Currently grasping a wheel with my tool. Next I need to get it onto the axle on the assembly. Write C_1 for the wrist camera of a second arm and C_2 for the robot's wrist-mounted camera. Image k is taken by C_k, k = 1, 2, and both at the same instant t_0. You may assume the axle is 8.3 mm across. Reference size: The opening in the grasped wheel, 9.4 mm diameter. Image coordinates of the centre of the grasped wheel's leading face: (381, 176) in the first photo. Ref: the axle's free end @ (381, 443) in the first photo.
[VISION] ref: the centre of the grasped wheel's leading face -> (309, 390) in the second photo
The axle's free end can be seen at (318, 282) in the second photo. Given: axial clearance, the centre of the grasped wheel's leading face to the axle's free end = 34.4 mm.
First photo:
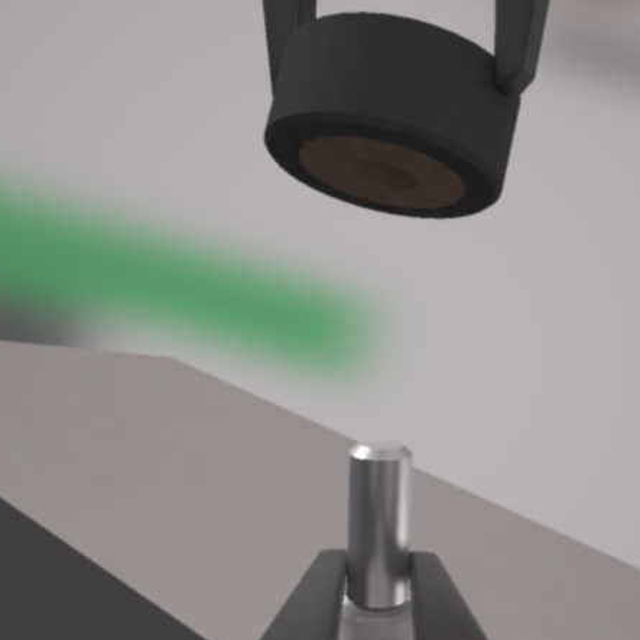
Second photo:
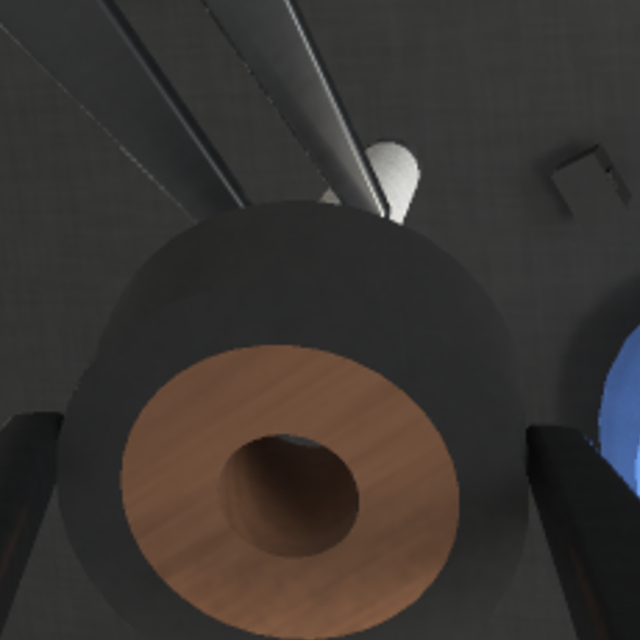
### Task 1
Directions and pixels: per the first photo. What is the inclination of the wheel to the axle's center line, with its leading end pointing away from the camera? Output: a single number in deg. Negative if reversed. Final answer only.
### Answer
-15

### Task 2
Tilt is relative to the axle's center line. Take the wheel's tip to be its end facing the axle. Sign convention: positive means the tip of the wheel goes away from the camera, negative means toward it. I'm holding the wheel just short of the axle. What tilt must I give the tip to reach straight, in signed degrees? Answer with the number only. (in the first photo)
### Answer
15

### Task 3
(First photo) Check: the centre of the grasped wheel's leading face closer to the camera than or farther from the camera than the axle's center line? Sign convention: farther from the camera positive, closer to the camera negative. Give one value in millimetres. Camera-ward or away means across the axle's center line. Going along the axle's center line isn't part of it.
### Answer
3.6

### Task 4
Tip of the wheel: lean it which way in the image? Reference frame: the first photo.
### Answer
Right

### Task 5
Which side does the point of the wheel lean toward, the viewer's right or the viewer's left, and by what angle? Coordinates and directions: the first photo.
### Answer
The viewer's left, 11°

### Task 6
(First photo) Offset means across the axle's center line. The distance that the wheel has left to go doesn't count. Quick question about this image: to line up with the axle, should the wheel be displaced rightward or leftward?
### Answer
It should be displaced rightward.

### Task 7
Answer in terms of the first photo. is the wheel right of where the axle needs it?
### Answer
no
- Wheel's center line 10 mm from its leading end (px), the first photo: (397, 104)
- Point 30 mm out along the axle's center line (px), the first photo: (387, 209)
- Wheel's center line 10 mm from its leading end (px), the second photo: (293, 470)
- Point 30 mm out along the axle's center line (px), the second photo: (278, 345)
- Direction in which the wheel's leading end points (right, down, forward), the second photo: [0.12, -0.29, 0.95]
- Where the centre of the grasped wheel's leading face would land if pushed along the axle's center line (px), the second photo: (348, 307)
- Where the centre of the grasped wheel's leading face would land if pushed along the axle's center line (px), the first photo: (374, 437)

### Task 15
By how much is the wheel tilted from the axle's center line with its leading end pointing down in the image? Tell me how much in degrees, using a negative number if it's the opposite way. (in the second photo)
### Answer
-18
